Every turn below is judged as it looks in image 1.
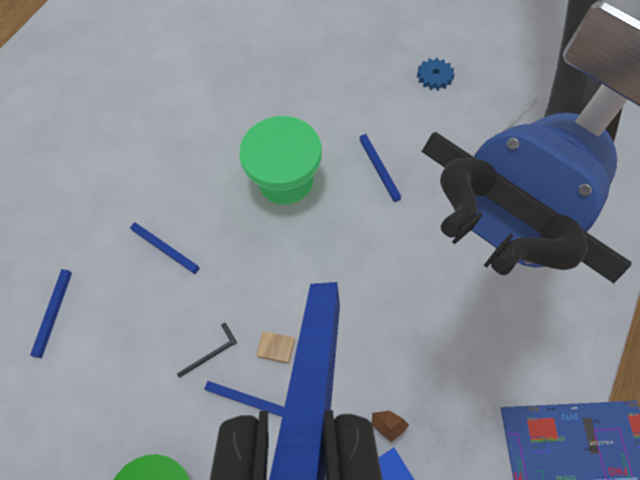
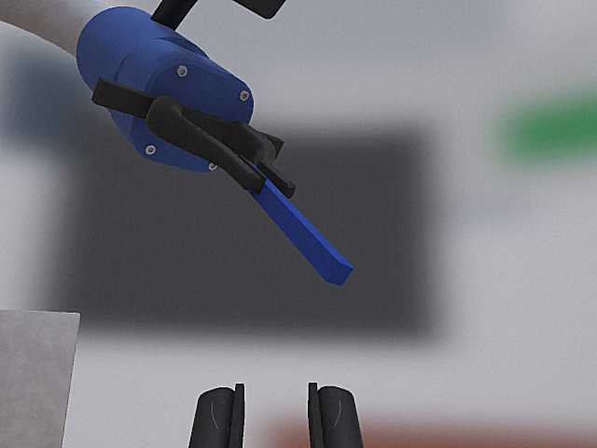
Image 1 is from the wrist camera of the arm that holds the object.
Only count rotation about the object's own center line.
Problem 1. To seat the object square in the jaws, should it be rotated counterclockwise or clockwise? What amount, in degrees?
7 deg clockwise
